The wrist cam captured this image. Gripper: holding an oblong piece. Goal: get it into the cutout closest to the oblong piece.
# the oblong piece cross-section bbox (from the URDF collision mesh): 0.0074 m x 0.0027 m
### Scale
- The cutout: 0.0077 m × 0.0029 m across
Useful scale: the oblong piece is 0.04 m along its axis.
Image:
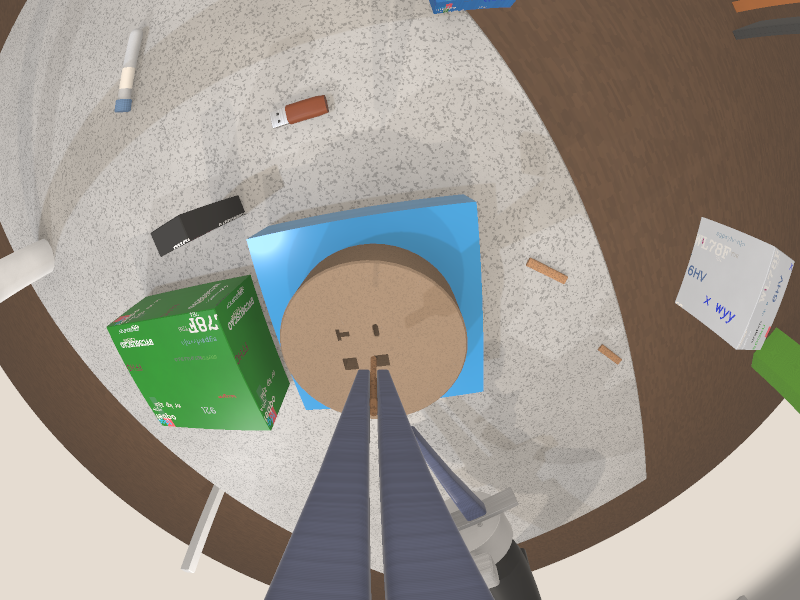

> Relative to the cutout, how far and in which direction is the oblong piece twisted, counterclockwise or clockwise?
It's twisted 10.3° clockwise.
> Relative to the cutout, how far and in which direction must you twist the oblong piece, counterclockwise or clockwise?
Twist it 10.3° counterclockwise.
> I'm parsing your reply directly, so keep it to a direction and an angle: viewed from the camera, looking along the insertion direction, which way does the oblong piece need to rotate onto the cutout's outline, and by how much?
counterclockwise 10.3°
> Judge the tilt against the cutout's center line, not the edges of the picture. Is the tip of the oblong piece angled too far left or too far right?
Too far left
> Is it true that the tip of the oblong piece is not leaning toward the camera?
Yes
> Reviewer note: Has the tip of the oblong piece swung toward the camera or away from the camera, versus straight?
The tip has swung 13.0° away from the camera.
